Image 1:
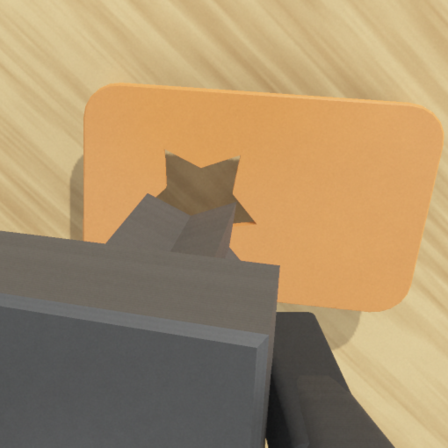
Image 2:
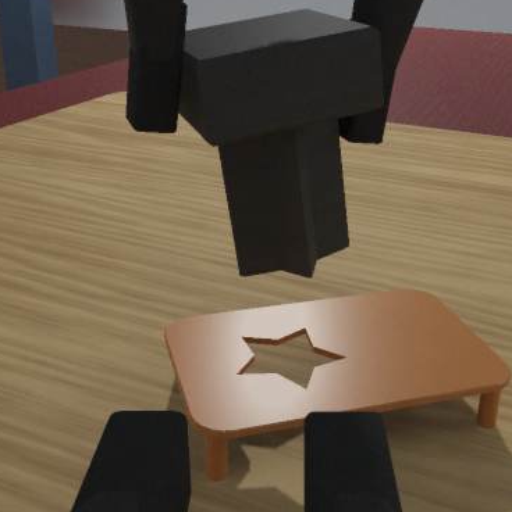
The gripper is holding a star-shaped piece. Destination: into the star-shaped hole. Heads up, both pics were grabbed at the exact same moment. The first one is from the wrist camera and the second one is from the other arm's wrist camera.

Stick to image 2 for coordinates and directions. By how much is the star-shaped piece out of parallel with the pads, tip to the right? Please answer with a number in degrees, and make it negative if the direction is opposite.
16
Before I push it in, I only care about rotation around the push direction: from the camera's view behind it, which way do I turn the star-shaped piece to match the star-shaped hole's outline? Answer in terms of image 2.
Clockwise
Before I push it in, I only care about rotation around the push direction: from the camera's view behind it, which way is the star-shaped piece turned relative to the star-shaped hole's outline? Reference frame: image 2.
Counterclockwise
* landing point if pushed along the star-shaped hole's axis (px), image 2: (287, 355)
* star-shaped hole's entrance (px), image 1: (198, 200)
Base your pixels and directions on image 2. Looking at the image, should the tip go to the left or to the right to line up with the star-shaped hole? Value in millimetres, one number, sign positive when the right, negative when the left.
0.1
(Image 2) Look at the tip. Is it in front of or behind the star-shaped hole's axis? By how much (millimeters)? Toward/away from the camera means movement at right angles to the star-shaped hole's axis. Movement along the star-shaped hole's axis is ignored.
behind, 0.3 mm
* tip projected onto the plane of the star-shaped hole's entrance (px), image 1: (198, 199)
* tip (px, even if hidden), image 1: (190, 251)
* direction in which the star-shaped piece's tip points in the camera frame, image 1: [0.27, -0.32, 0.91]
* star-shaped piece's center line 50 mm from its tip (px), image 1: (104, 426)
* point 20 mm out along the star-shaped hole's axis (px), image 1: (193, 235)
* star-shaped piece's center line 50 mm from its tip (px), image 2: (262, 52)
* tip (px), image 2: (289, 256)
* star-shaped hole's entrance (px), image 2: (287, 355)
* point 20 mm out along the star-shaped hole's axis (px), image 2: (289, 287)
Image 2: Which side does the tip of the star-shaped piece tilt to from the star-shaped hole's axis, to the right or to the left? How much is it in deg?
right, 8 degrees
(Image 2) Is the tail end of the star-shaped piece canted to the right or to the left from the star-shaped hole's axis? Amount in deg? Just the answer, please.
left, 8 degrees
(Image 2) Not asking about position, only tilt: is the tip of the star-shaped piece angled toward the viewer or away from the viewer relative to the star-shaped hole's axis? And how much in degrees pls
away, 2 degrees
